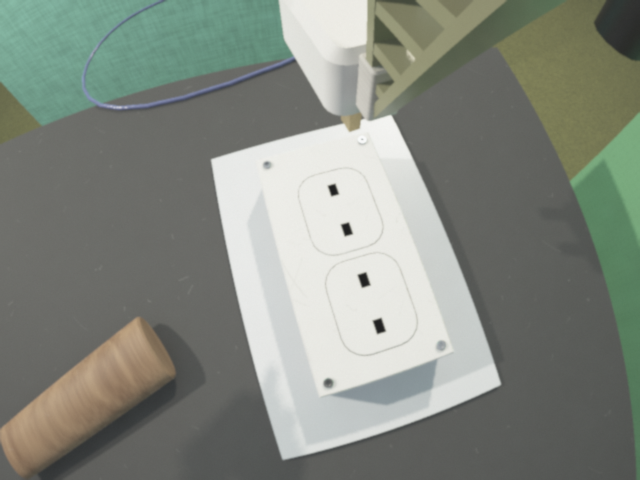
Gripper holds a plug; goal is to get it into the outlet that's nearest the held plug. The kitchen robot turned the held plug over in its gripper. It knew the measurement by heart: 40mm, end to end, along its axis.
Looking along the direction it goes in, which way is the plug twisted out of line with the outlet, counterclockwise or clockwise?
It's twisted 6° counterclockwise out of line.

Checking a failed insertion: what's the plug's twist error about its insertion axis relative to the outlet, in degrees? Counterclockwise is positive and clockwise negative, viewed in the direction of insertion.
6°

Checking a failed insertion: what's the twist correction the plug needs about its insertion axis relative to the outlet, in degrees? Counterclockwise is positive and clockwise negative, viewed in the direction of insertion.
-6°

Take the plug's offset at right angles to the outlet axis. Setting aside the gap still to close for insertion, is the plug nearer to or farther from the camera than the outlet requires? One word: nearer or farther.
farther

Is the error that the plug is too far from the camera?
Yes

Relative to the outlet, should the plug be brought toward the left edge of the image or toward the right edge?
It should be brought toward the right edge.
